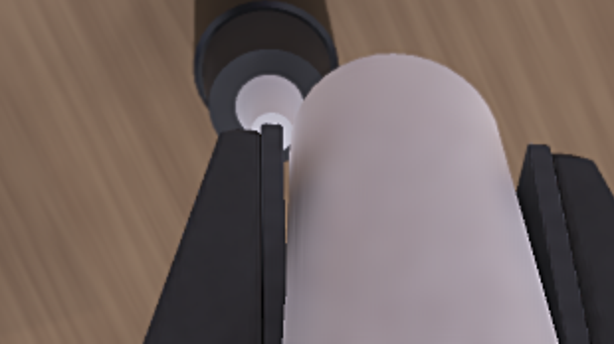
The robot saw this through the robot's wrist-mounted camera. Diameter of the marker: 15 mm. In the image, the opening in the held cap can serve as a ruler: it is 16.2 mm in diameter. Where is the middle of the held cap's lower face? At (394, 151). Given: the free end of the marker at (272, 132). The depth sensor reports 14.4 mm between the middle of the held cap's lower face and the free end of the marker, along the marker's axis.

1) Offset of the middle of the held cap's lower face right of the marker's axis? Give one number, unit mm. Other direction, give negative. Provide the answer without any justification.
+11.7
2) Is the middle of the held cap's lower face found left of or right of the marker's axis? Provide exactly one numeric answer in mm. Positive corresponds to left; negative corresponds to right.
-11.7
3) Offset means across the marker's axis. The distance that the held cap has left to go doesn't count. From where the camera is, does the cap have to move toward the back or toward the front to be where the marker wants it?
back
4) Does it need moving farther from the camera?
Yes.
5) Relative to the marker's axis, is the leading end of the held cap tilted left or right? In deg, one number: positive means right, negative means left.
+4
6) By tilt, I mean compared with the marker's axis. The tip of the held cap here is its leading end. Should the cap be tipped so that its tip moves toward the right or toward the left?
Its tip should move toward the left.
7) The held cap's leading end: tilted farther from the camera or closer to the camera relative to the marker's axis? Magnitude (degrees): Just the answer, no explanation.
1° farther
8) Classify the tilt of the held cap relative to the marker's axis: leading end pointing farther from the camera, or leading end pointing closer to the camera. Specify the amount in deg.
1° farther
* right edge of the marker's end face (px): (293, 129)
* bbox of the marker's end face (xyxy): [251, 113, 293, 152]
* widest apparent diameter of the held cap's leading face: 212 px
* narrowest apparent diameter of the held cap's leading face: 192 px
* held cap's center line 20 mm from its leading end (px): (406, 250)
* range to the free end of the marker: 17.2 cm
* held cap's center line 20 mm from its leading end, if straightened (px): (422, 253)
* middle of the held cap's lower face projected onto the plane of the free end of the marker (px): (378, 92)
